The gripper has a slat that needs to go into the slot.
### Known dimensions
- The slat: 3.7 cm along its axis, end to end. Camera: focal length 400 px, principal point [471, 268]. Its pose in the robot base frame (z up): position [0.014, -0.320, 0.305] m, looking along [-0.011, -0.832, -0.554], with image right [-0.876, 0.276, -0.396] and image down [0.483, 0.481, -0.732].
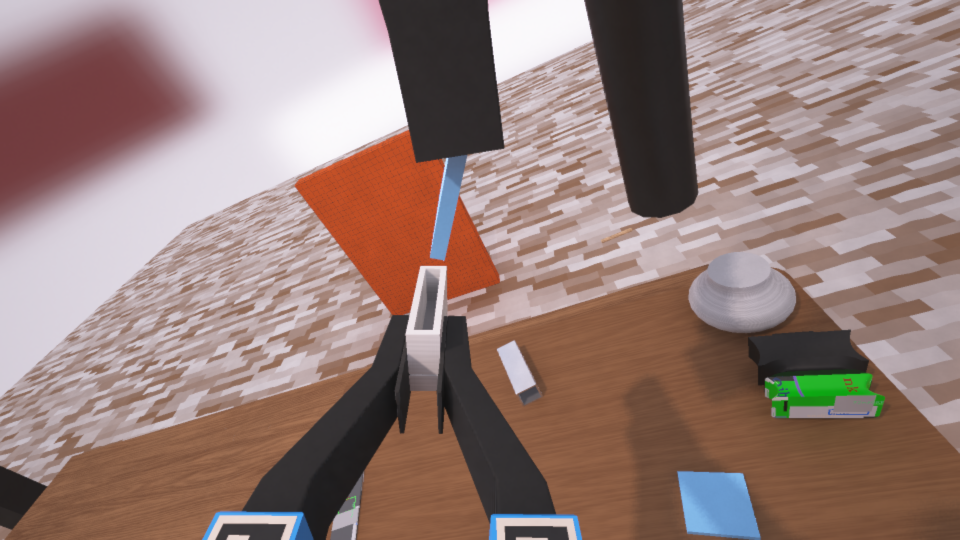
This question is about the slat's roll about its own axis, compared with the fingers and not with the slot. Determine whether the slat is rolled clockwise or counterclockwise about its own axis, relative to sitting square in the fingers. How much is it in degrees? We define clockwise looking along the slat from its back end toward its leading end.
counterclockwise, 3°
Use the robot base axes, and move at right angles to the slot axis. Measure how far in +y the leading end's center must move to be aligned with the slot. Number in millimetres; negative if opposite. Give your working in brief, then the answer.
Move right ≈ -4.9 mm, along [-0.89, 0.18, -0.42]
Move away from the camera ≈ 0.1 mm, along [-0.17, -0.98, -0.08]
y: -4.9 × 0.18 + 0.1 × -0.98 = -1.0 mm
Answer: -1.0
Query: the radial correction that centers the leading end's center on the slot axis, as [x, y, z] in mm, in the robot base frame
[4.3, -1.0, 2.1]
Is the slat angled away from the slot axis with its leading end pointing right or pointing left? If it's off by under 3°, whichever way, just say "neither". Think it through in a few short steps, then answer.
Leading end at [441, 224]
20 mm back along its center line: [453, 165]
If it were straight, that would be at [440, 159]
The difference has a component of 12.6 px right
At about 3.57 px/mm, that's 12.6 / 3.57 = 3.5 mm
Its back end leans asin(3.5 / 20) = 10° that way, so its leading end points left
Answer: left
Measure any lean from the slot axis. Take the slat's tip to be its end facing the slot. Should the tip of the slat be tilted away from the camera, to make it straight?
No
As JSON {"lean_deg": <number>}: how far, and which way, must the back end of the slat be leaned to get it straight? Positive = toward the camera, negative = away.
{"lean_deg": -10}
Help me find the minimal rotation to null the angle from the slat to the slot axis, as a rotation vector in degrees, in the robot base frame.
[11, 8, 5]
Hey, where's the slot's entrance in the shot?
[428, 295]
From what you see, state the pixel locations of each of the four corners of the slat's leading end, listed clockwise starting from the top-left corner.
[439, 195], [451, 197], [444, 260], [429, 258]
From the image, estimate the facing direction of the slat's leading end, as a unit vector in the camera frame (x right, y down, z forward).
[-0.21, 0.76, 0.62]
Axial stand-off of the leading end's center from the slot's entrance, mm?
26.1 mm
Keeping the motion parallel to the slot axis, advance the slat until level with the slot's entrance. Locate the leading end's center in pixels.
[443, 295]
